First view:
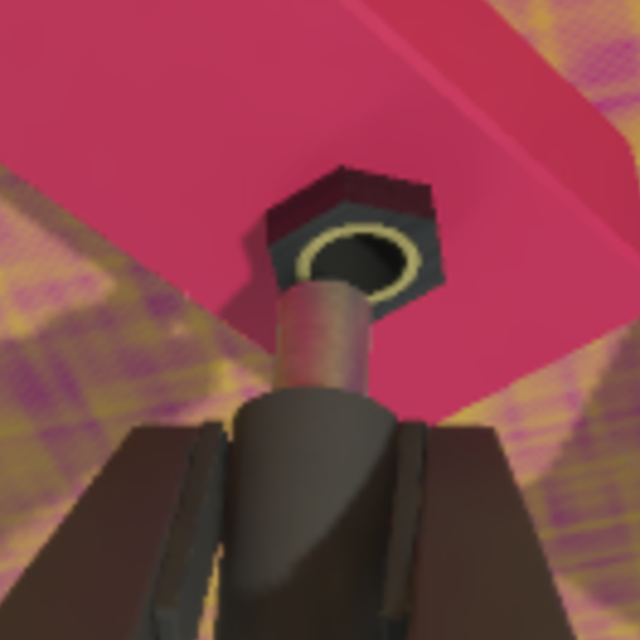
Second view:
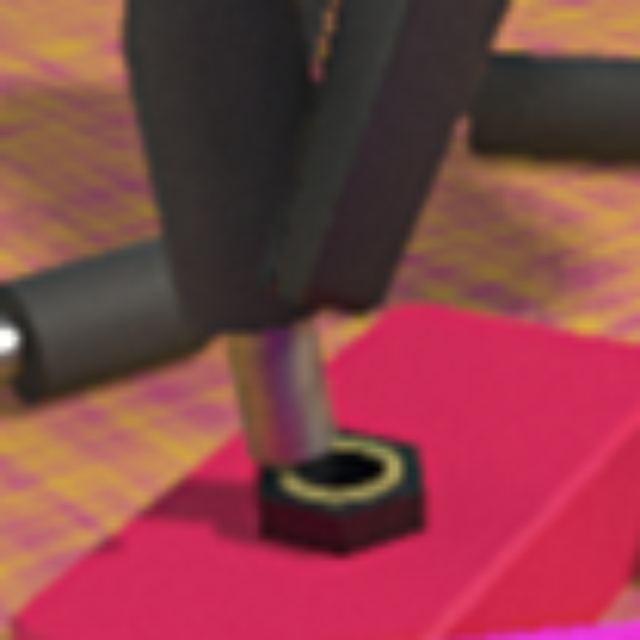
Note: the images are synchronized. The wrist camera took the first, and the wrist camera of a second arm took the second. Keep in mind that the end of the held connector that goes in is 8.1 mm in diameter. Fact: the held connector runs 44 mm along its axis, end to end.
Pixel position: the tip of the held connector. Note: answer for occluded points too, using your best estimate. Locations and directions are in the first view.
(326, 295)
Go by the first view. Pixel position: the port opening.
(358, 265)
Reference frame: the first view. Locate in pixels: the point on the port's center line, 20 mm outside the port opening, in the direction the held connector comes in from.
(378, 451)
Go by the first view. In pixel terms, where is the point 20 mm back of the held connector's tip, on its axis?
(313, 494)
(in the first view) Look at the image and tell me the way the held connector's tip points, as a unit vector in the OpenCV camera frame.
[0.00, -0.84, 0.55]
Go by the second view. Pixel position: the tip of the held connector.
(294, 457)
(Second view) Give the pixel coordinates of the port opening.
(339, 470)
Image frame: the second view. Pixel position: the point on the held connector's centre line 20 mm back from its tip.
(251, 233)
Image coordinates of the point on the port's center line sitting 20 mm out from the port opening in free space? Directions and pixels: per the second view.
(331, 248)
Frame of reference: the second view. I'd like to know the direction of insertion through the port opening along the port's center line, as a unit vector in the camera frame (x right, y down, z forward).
[0.04, 0.81, 0.58]
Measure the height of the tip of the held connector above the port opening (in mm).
0.6
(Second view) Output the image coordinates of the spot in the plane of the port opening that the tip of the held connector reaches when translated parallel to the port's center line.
(295, 463)
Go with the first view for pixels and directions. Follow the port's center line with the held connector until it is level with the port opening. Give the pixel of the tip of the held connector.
(325, 290)
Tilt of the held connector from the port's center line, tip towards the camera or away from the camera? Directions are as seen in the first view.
towards
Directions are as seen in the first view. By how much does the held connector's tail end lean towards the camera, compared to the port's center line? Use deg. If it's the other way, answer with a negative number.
-5
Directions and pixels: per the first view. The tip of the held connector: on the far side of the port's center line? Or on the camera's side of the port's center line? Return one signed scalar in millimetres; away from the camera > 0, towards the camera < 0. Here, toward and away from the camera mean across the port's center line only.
2.9
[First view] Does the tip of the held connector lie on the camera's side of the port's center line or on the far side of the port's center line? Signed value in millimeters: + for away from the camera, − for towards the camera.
2.9
